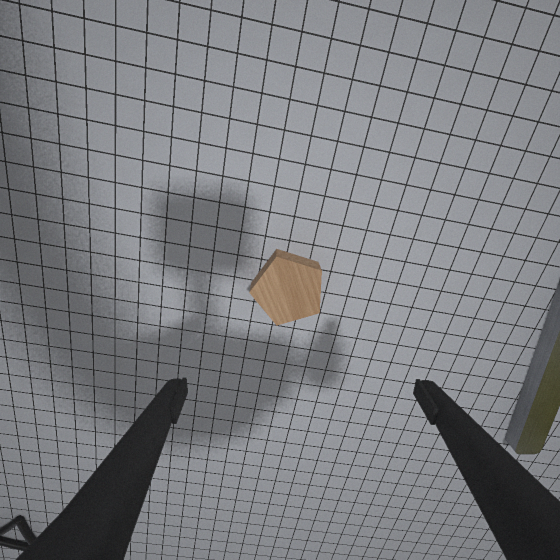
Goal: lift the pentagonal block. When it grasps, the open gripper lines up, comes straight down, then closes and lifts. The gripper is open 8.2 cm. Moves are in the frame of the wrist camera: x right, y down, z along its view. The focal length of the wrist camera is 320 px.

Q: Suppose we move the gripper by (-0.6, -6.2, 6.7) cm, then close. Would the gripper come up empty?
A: Yes

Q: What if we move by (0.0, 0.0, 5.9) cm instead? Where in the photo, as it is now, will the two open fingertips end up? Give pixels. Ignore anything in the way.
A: (218, 349) and (369, 350)

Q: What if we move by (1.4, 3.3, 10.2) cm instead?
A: (251, 383) and (371, 384)

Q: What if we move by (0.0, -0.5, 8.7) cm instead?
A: (227, 332) and (356, 333)
